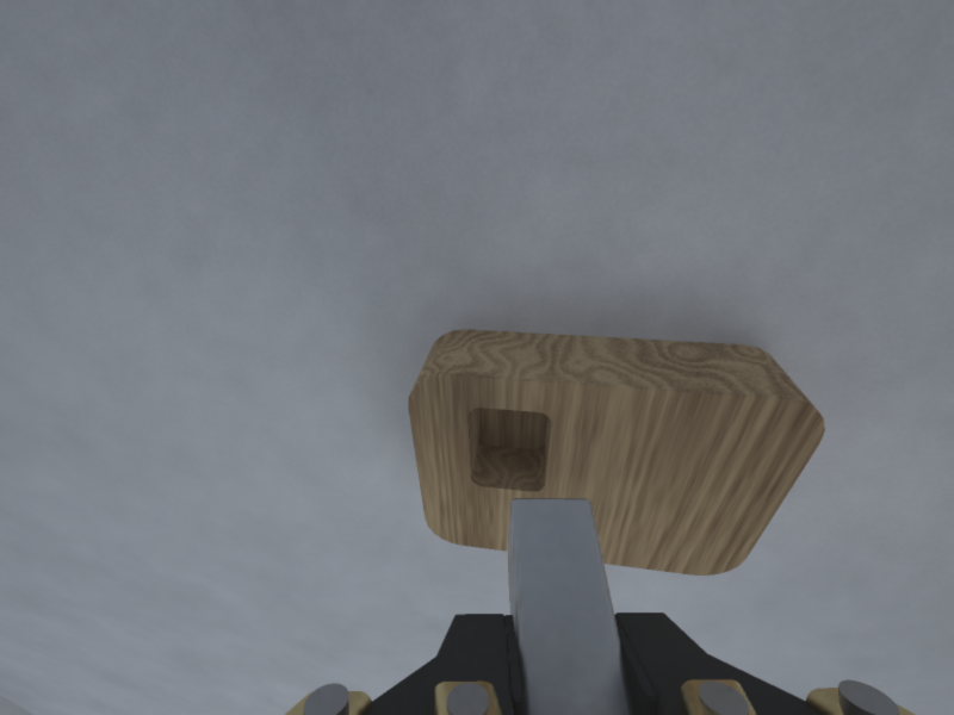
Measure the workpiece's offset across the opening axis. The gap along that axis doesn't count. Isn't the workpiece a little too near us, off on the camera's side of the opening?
No
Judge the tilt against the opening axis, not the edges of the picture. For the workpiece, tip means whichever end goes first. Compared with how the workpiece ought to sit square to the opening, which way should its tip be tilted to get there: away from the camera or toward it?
Away from the camera
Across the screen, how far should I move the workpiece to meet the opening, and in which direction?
9 mm to the left
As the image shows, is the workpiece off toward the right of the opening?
Yes
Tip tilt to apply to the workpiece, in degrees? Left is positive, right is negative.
-7°
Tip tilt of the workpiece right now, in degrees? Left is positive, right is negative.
+7°
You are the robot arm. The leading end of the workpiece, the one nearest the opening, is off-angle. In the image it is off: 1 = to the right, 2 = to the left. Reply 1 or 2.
2
